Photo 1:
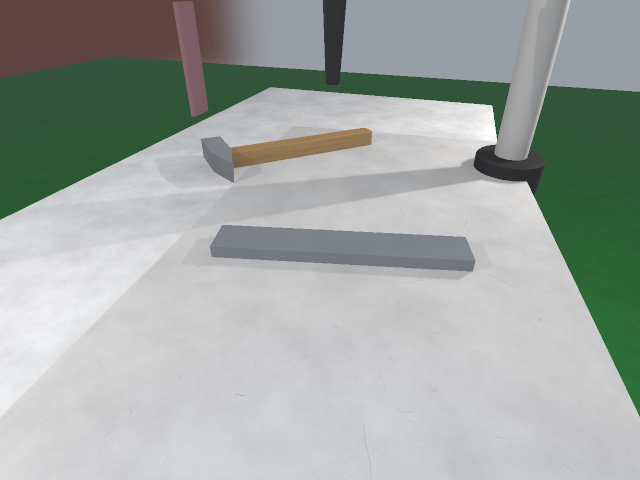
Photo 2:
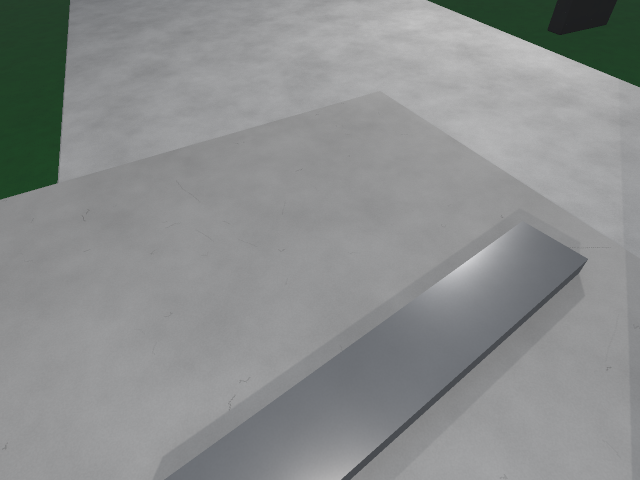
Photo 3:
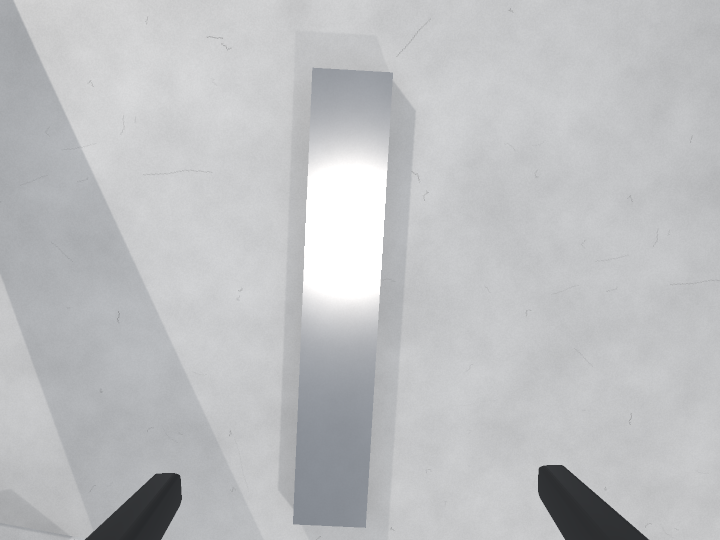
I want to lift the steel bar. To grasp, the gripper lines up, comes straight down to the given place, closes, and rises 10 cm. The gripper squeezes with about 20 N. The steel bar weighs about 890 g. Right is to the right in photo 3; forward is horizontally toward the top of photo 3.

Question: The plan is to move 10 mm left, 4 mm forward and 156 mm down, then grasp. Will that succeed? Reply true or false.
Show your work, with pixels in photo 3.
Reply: Open fingertips: (259, 323) and (418, 320)
Their height above the table: 8 mm
Way in: clear.
The fingers overlap it by 4 mm from their tips.
Width at the pads: 40 mm
Once gripped, the pads press on it about 5° from head-on.
Weight: about 890 g
Center of mass: (340, 307), 7 mm horizontally from the middle of where it's gripped
The pads can hold that.
Answer: true

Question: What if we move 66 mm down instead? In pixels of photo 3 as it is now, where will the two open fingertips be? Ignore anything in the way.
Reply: (241, 391) and (475, 386)
